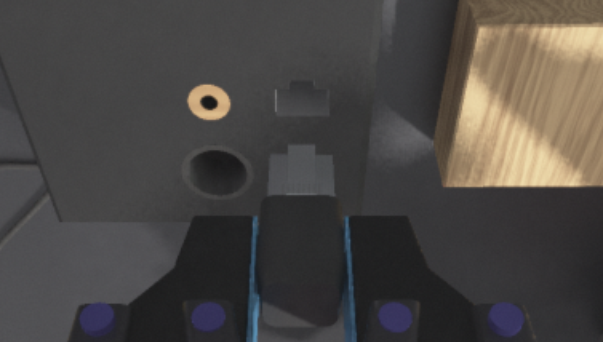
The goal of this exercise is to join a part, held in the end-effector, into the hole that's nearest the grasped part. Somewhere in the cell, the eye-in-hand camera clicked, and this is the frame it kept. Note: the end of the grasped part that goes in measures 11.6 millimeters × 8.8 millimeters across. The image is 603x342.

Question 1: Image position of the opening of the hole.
(302, 102)

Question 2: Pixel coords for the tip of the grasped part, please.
(301, 168)

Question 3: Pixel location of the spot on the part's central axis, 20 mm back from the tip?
(300, 238)

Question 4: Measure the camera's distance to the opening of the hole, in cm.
15.0 cm

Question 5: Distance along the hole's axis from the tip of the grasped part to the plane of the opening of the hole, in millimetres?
28.7 mm

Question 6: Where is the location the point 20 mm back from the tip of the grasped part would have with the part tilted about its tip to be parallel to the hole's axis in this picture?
(301, 245)

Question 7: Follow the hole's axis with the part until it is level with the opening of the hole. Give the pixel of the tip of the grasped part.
(301, 83)

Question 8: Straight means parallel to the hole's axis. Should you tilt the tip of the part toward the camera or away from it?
toward

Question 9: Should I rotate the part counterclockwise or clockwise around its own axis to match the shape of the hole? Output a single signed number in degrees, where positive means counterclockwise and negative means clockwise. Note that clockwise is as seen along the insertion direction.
0.0

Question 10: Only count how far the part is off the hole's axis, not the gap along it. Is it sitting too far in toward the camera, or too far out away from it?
Too far in toward the camera
